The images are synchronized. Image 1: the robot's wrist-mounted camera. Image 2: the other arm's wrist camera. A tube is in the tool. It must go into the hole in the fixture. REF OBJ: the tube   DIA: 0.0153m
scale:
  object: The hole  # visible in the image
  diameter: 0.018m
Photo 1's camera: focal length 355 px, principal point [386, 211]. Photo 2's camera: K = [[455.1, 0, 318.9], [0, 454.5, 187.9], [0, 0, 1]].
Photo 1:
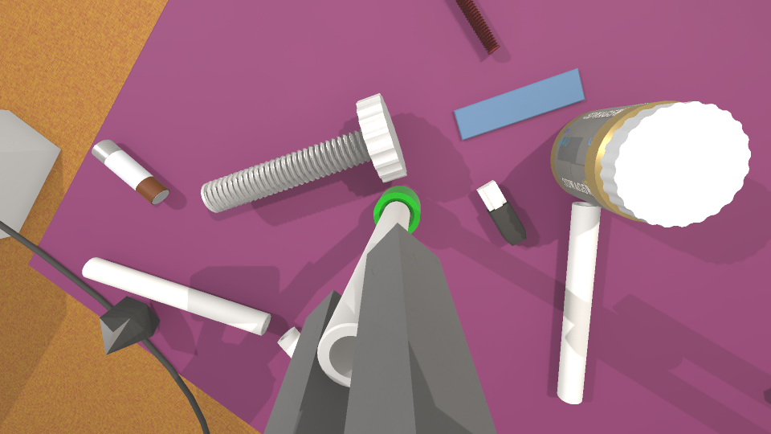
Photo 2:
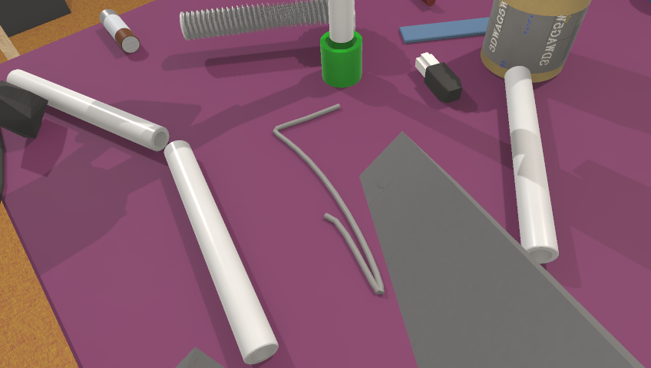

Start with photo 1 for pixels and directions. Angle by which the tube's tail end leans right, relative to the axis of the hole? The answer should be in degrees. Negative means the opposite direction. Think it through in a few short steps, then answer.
Tip at [396, 214]
50 mm back along its center line: [388, 239]
If it were straight, that would be at [388, 239]
The difference has a component of 0.1 px right
At about 2.27 px/mm, that's 0.1 / 2.27 = 0.0 mm
Its tail end leans asin(0.0 / 50) = 0° that way
So: 0
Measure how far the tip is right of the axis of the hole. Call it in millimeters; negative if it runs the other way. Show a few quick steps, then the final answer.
Tip at [396, 214], hole at [396, 215]
Gap along the axis ≈ 2.3 mm
Pushed straight in, it lands at [396, 213]
Its miss has a component of 0.3 px right
Scale that way ≈ 1.71 px/mm
Offset = 0.3 / 1.71 = 0.2 mm
So: 0.2
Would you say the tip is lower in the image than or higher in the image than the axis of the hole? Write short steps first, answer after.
Tip at [396, 214], hole at [396, 215]
Gap along the axis ≈ 2.3 mm
Pushed straight in, it lands at [396, 213]
Its miss has a component of 2.0 px up in the image
Scale that way ≈ 1.67 px/mm
Offset = 2.0 / 1.67 = 1.2 mm
So: Higher
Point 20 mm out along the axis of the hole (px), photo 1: [394, 224]
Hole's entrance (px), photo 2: [341, 40]
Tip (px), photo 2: [341, 36]
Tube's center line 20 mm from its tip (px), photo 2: [340, 6]
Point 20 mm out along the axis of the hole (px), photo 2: [340, 11]
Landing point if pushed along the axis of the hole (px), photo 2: [341, 39]
